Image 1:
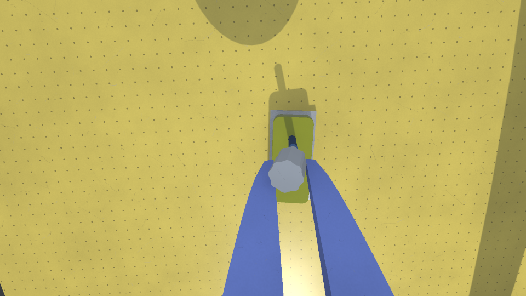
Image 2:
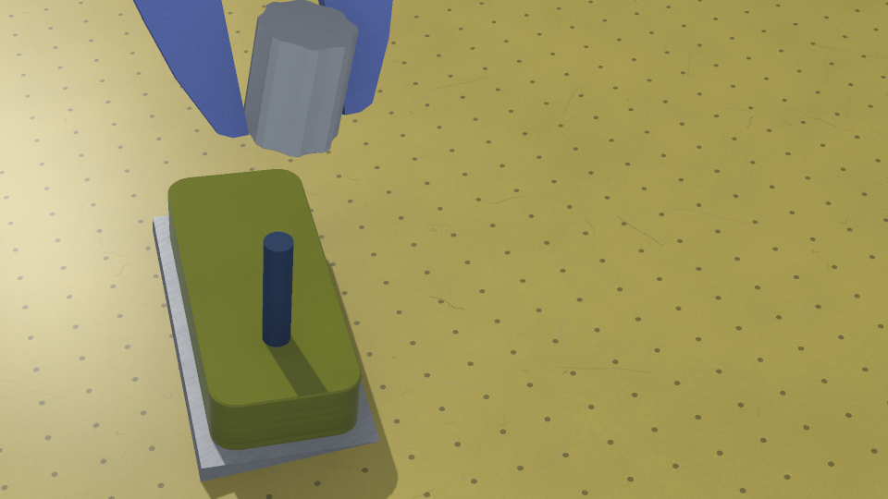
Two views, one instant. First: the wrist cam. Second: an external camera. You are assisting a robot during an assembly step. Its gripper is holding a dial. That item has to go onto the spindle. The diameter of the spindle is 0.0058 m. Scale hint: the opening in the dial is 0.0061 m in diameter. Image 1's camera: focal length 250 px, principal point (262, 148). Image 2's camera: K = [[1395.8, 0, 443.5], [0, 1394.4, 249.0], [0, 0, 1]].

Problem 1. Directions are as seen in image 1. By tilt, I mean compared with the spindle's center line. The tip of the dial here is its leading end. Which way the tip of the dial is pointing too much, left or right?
It points too much to the right.

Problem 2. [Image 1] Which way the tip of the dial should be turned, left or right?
It should be turned to the left.

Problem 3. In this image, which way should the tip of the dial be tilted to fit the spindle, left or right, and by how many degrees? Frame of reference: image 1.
Left, 8 degrees

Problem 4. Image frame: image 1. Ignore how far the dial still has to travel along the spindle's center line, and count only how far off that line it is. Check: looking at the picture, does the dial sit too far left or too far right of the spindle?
Too far left

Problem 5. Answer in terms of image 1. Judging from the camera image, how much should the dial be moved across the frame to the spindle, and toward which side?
2 mm toward the right

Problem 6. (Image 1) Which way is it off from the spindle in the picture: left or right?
Left

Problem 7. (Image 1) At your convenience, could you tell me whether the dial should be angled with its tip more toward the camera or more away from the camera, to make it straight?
Away
